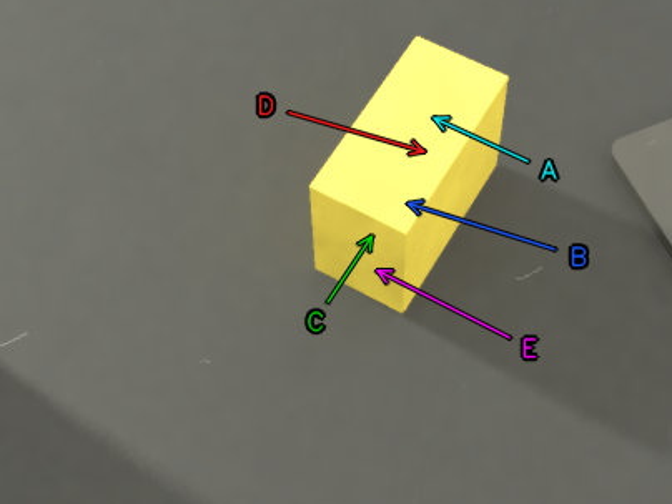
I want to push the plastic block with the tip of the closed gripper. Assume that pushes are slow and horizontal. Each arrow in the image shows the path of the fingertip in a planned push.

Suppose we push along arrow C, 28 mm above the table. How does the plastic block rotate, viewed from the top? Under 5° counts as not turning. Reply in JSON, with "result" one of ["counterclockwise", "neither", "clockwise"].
{"result": "neither"}

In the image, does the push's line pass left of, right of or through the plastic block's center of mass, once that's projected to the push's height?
Through it

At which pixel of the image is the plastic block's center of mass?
[409, 174]

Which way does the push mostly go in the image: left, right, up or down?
up

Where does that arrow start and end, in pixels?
From [327, 302] to [371, 236]
